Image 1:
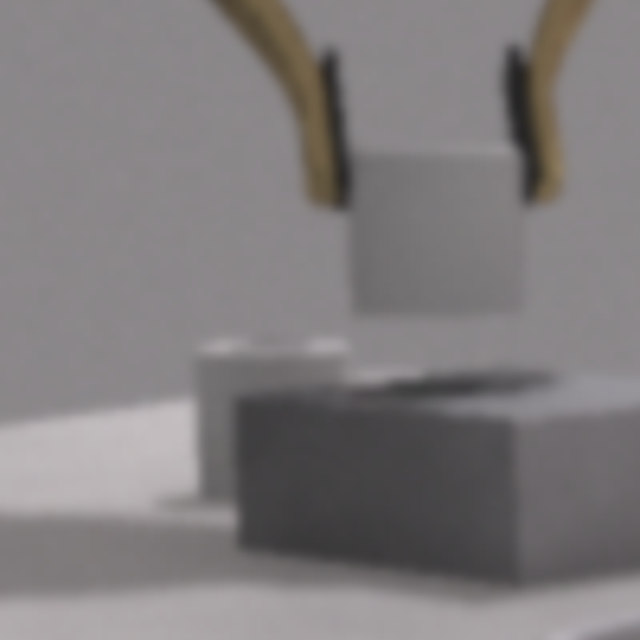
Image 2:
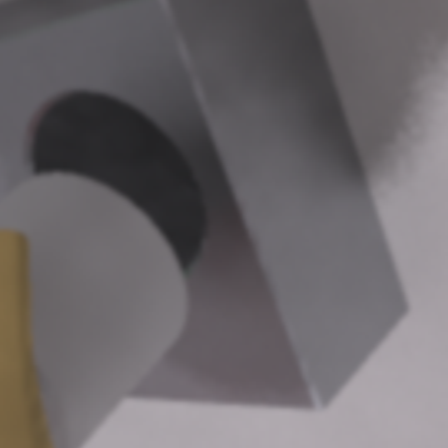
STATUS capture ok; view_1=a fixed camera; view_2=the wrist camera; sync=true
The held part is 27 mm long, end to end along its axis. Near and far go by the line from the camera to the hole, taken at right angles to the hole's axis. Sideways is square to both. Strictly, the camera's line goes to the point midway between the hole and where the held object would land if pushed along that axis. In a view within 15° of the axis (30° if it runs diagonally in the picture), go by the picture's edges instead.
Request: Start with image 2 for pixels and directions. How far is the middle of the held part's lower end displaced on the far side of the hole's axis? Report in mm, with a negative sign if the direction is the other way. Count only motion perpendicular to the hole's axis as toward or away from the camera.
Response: -1
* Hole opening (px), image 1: [429, 388]
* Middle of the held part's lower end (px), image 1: [438, 316]
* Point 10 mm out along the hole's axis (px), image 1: [428, 328]
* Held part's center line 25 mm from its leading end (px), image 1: [434, 165]
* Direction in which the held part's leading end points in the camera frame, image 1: [0.02, 1.00, 0.03]
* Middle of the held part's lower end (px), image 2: [90, 270]
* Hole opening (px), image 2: [110, 194]
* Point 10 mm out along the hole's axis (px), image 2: [66, 231]
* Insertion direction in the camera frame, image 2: [0.64, -0.57, 0.51]
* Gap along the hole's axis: 12 mm
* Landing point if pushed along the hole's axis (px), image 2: [141, 226]
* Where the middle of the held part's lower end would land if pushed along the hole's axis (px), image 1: [440, 385]
